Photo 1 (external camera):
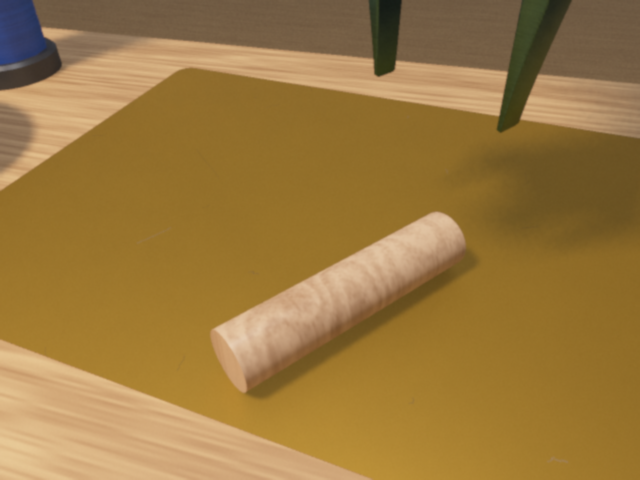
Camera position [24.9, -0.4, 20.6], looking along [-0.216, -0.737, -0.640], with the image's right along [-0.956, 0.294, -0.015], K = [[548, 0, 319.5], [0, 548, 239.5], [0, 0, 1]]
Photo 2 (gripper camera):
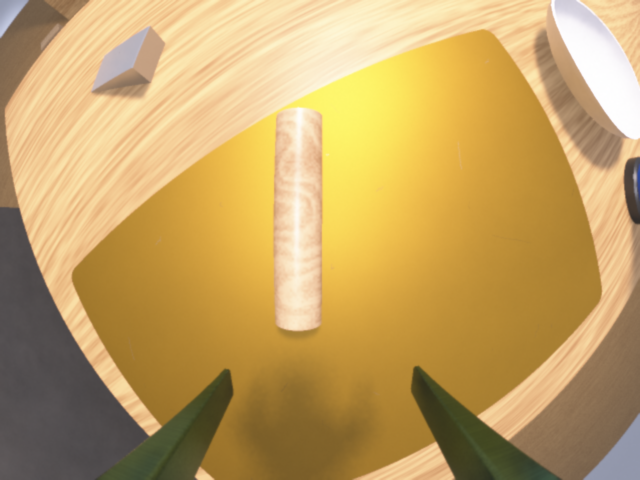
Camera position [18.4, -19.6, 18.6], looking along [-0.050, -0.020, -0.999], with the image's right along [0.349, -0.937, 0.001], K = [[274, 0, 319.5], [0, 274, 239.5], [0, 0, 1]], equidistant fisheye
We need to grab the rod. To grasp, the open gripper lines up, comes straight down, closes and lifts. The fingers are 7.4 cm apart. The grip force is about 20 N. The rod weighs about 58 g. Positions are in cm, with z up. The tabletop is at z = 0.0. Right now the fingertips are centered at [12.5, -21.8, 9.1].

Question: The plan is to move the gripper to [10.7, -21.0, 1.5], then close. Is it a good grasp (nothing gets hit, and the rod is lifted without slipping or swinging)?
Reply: No.

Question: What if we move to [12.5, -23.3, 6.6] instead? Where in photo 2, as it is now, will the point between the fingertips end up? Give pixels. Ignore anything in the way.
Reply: [349, 365]

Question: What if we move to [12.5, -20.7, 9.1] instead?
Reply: [296, 377]

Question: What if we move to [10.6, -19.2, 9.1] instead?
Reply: [245, 398]

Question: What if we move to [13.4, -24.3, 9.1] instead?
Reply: [386, 382]

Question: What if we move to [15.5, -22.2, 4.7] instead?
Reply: [347, 293]

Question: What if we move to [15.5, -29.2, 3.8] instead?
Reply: [448, 324]

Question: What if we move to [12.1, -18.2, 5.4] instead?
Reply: [252, 328]
